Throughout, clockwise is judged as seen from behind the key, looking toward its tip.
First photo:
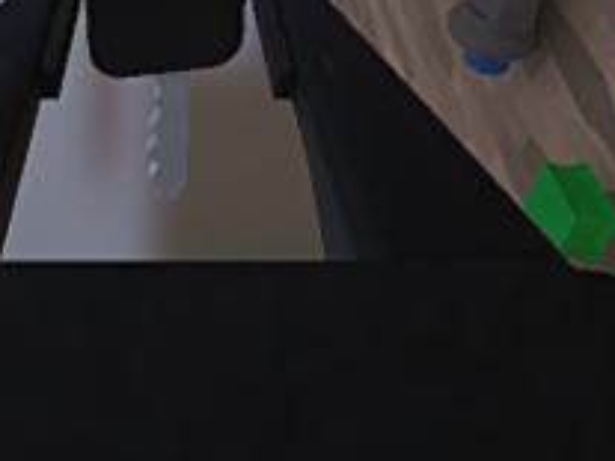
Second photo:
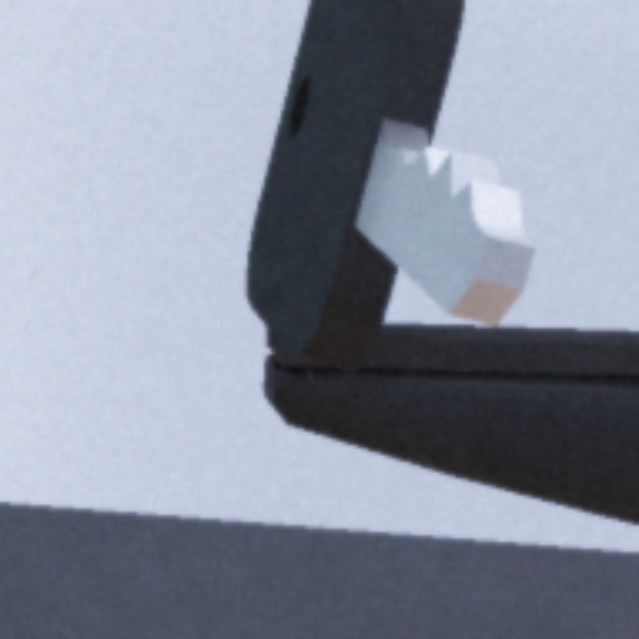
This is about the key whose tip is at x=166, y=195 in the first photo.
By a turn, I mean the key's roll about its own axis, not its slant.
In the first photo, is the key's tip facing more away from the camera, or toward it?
Away
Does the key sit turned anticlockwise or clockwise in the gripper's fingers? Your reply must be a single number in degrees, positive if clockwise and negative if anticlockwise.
-11
